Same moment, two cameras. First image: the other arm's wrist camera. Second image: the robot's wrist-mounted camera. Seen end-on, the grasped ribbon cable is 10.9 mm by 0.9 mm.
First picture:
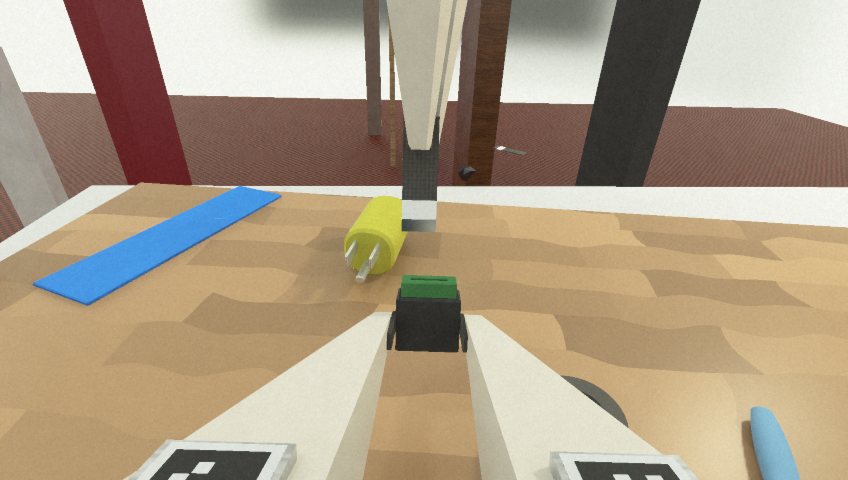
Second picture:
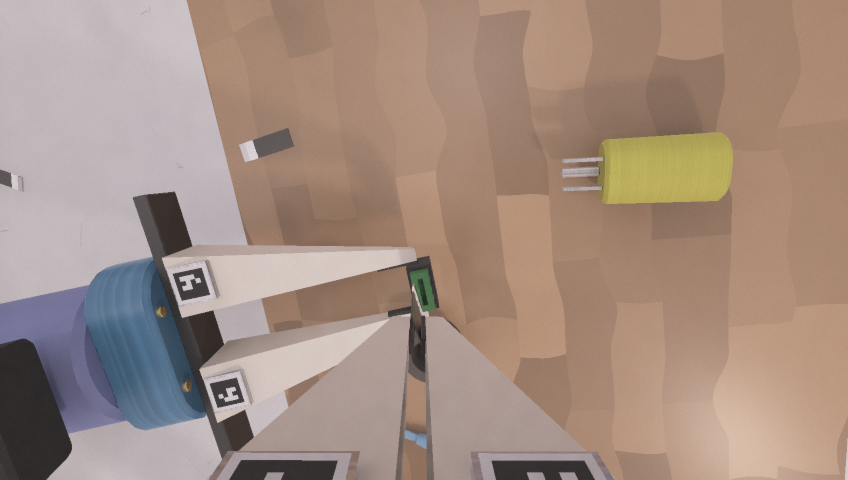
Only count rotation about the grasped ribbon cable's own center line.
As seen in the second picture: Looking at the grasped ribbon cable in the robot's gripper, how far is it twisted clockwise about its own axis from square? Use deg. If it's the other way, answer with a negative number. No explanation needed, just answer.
-18
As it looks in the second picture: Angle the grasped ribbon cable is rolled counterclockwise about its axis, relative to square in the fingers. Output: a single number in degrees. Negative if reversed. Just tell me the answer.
18
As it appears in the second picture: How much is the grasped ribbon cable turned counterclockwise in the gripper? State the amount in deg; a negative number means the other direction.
18
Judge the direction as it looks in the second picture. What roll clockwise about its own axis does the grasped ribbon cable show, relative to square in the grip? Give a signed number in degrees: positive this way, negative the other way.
-18
